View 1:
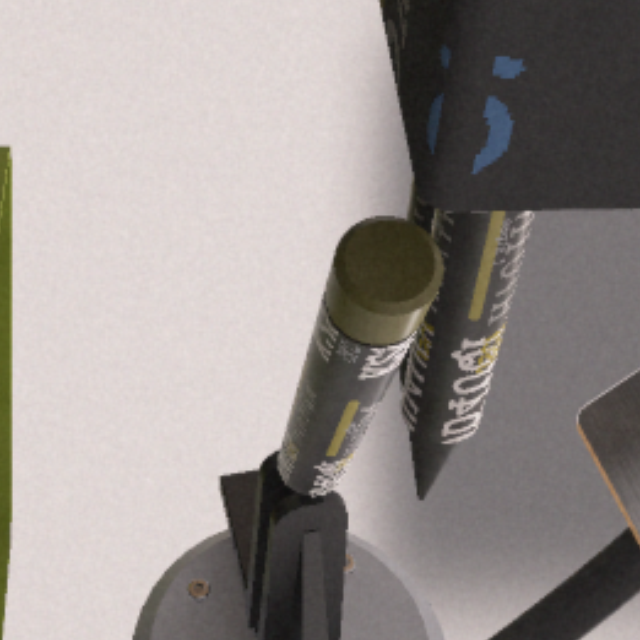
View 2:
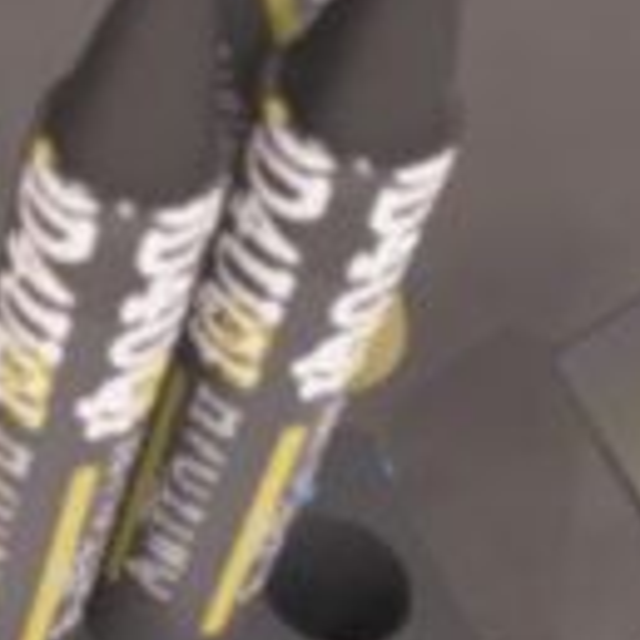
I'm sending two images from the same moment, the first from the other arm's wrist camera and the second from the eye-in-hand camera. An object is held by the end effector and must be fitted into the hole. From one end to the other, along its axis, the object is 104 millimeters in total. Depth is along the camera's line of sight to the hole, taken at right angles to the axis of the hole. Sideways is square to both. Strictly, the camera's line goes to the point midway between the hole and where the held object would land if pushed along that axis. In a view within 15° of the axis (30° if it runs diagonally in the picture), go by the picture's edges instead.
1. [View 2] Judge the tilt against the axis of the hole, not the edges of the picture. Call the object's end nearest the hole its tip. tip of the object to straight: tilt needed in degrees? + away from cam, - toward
-13°
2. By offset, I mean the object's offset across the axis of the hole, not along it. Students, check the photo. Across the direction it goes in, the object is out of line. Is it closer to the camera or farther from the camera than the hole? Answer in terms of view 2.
Farther
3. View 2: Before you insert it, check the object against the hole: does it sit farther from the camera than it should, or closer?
Farther
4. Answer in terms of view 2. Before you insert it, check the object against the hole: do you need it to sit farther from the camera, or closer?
Closer
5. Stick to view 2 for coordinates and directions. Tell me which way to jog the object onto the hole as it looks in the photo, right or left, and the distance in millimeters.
Right, 7.4 millimeters
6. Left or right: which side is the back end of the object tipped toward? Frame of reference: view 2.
Left
